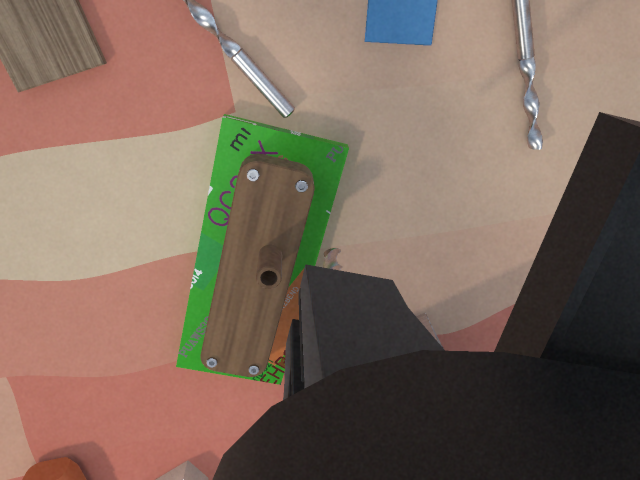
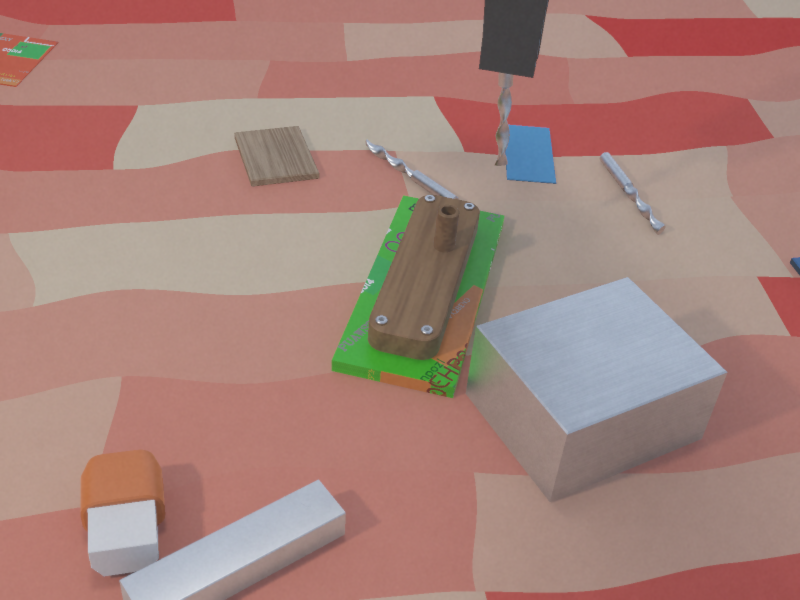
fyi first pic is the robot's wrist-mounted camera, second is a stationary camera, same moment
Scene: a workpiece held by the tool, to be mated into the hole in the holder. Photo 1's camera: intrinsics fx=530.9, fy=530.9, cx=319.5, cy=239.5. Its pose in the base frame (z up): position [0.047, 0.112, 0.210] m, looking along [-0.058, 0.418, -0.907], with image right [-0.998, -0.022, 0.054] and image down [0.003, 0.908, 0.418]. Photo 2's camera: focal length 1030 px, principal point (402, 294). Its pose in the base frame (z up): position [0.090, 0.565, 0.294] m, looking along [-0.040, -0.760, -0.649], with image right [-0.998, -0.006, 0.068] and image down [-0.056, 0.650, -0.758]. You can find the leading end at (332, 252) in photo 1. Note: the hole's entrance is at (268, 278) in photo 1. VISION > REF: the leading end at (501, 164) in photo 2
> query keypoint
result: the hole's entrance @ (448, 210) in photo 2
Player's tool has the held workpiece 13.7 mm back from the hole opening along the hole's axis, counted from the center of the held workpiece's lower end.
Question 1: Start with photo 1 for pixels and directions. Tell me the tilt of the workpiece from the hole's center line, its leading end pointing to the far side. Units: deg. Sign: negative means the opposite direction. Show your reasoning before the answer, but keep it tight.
If it were straight, the workpiece would be seen about 26° from end-on
It's seen about 20° from end-on
Its back end leans 26 - 20 = 6° to the near side, so its leading end points to the far side
Final answer: 6

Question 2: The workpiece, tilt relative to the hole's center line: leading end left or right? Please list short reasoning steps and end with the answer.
Leading end at (332, 252)
10 mm back along its center line: (332, 262)
If it were straight, that would be at (334, 265)
The difference has a component of 2.1 px left
At about 3.14 px/mm, that's 2.1 / 3.14 = 0.7 mm
Its back end leans asin(0.7 / 10) = 4° that way, so its leading end points right
Final answer: right

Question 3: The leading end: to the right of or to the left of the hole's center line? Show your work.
Leading end at (332, 252), hole at (268, 278)
Gap along the axis ≈ 13.7 mm
Pushed straight in, it lands at (329, 235)
Its miss has a component of 62.3 px right
Scale that way ≈ 2.74 px/mm
Offset = 62.3 / 2.74 = 22.7 mm
Final answer: right

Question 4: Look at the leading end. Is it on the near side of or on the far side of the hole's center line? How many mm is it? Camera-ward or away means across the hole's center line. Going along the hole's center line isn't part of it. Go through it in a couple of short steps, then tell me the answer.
Photo 1: leading end at (332, 252), hole at (268, 278)
Photo 2: leading end at (501, 164), hole at (448, 210)
Let g be the gap along the axis, d the offset away from photo 1's camera, and s the offset to the right in photo 1
s ≈ 22.7 mm
In photo 1 it looks -10.1 mm out along the axis: 0.48 g + 0.87 d - 0.1 s = -10.1
In photo 2 it looks 22.5 mm out along the axis: 0.81 g - 0.58 d + 0.08 s = 22.5
Solving: g = 13.7 mm, d = -16.6 mm
Final answer: near side, 16.6 mm

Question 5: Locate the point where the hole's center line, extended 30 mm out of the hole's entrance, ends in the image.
(265, 323)

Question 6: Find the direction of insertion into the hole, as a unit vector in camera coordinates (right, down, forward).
[-0.05, -0.42, 0.91]

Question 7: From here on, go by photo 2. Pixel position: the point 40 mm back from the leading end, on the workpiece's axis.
(505, 77)

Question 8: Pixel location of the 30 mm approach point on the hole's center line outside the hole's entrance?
(455, 151)

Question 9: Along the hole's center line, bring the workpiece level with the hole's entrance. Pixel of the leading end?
(497, 190)

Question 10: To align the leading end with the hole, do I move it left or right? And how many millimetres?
left, 19.7 mm

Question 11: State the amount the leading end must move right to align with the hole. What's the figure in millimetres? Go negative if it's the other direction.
-19.7
